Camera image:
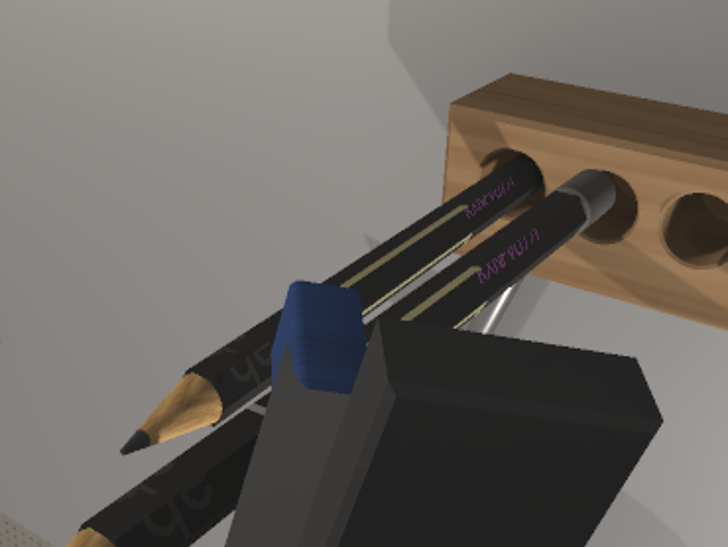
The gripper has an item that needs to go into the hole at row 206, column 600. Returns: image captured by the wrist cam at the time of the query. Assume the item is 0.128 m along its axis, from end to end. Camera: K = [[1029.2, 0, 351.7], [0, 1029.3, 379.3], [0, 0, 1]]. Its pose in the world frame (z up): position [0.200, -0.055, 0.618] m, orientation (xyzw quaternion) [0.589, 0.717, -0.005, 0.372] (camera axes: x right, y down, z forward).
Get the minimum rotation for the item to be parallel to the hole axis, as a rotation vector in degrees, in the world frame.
[-1, 0, 0]
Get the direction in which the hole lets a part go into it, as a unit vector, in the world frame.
[0.00, 0.00, -1.00]
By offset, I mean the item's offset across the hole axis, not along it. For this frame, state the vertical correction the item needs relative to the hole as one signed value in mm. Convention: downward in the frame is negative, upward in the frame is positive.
-6.8 mm
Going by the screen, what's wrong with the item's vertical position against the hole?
It's high
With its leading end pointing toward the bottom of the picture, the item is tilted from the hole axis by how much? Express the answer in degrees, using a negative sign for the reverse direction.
0
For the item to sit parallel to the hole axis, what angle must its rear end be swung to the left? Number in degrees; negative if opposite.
-1
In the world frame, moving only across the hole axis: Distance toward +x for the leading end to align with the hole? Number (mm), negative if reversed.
6.9
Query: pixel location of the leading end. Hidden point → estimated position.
(594, 190)
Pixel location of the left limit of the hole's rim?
(566, 199)
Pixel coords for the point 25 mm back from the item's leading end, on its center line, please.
(531, 238)
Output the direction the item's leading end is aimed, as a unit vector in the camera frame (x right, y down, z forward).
[0.55, -0.42, 0.72]
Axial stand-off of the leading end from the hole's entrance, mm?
10.4 mm
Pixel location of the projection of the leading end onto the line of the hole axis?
(578, 225)
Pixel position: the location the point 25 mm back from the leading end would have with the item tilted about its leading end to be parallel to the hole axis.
(533, 240)
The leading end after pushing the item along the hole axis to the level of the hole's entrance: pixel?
(616, 172)
